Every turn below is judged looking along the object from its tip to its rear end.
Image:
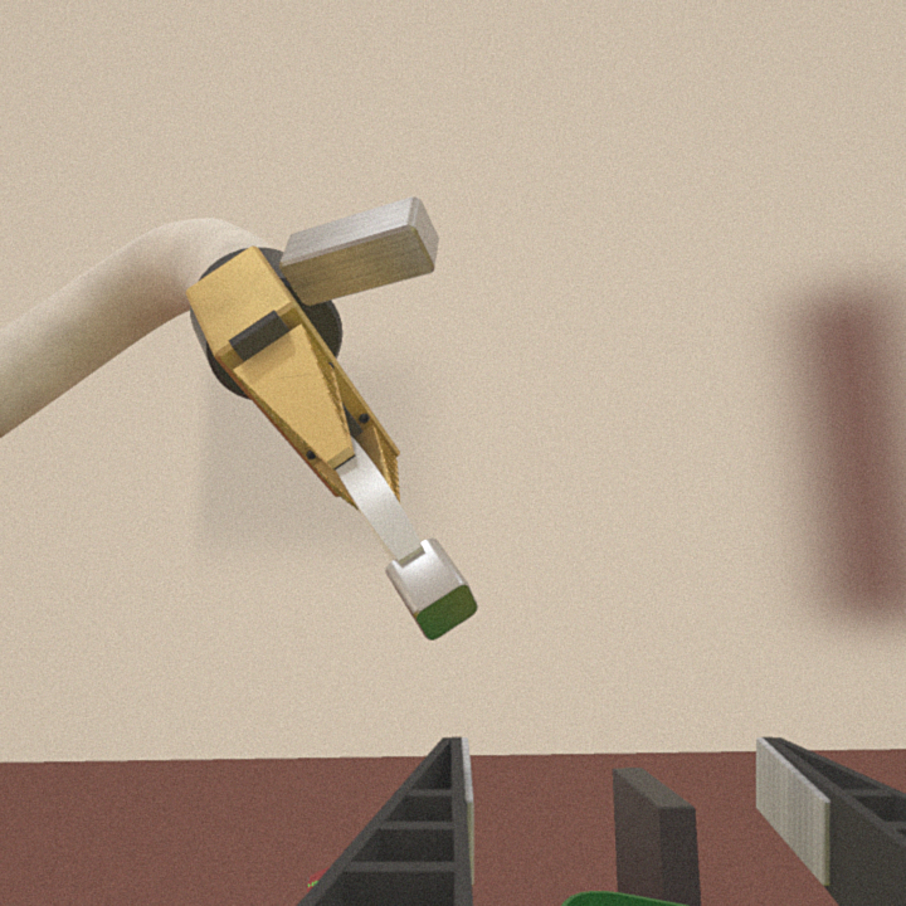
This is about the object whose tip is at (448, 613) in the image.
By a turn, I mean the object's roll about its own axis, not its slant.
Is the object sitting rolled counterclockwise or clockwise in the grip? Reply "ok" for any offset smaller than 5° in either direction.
clockwise
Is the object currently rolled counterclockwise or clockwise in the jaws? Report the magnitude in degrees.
clockwise, 7°
